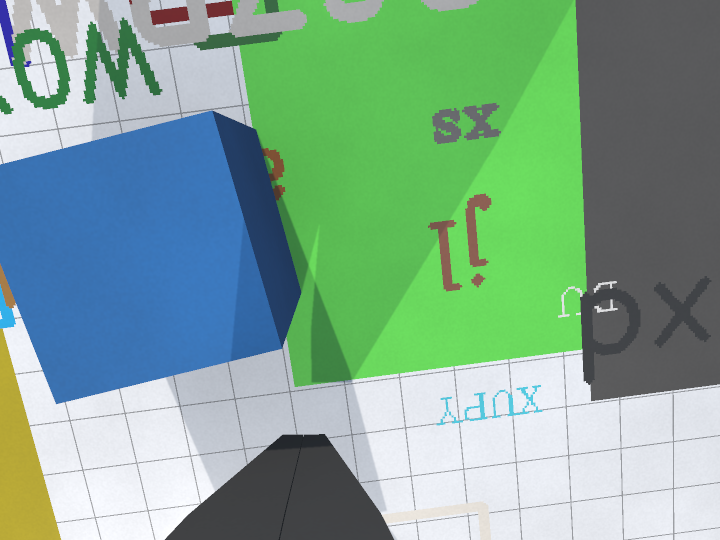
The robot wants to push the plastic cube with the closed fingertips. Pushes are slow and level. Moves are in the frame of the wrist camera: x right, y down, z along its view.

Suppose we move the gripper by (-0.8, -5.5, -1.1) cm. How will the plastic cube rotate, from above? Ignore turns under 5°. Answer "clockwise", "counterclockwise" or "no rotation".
counterclockwise
